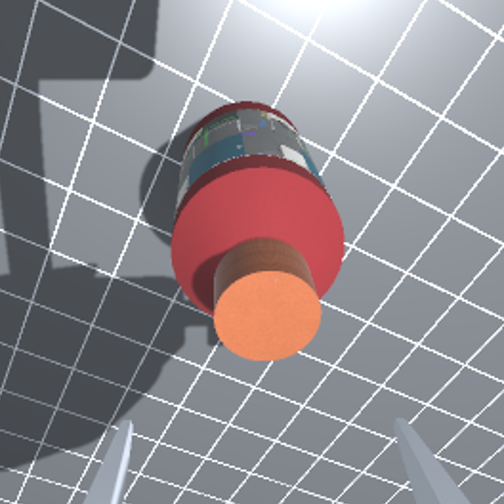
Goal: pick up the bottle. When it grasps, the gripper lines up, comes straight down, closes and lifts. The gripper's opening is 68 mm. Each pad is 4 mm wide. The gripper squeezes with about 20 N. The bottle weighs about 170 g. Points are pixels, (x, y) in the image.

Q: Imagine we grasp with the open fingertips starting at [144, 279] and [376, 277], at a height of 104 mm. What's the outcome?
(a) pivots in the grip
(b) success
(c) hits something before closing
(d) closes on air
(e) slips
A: b
